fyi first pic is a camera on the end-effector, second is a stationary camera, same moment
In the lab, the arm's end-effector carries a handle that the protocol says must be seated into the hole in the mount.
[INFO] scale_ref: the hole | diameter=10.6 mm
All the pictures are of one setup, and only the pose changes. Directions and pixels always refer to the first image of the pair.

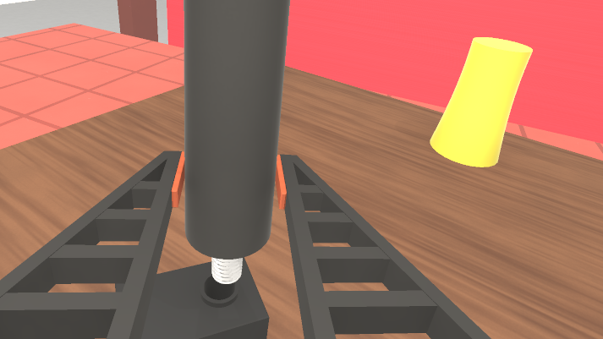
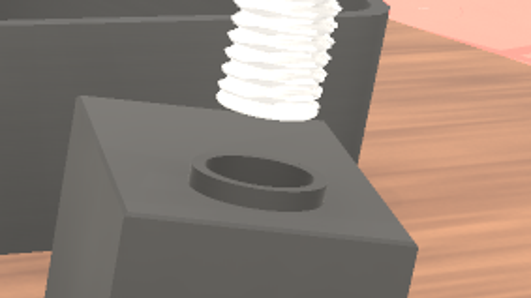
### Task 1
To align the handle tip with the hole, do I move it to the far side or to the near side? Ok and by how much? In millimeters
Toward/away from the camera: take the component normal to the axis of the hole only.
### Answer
0 mm
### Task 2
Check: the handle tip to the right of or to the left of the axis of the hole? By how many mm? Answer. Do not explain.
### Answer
2 mm right
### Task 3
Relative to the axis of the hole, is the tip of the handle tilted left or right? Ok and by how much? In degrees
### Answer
0°
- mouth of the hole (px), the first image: (219, 286)
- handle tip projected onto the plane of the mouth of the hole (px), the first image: (226, 286)

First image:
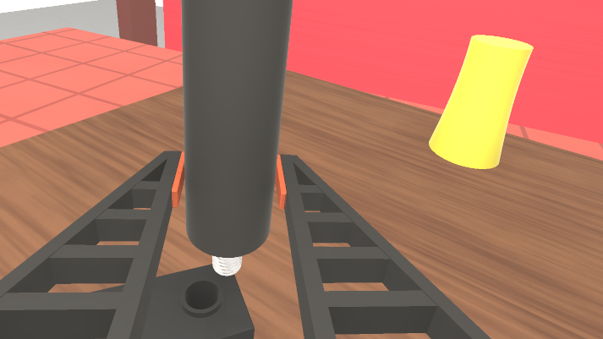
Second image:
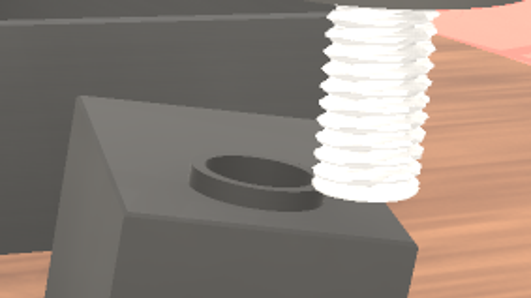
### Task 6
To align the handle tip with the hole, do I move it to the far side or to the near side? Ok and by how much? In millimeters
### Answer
10 mm to the near side
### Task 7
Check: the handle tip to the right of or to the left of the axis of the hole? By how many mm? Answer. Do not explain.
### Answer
8 mm right
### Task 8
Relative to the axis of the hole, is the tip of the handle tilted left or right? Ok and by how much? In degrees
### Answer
0°
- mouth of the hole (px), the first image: (202, 294)
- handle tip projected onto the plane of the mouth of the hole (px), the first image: (226, 268)

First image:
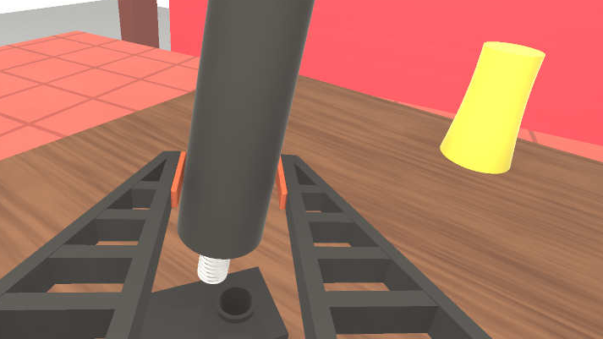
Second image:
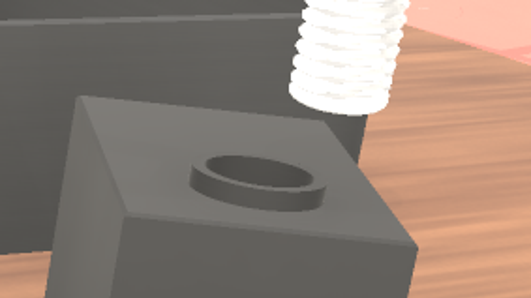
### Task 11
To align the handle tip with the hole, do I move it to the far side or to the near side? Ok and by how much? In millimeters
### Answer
5 mm to the near side
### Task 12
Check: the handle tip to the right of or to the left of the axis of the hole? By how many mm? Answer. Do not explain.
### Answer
8 mm left
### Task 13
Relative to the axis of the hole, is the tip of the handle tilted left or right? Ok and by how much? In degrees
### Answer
7° left
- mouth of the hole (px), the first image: (235, 300)
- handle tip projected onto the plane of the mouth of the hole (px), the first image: (212, 287)
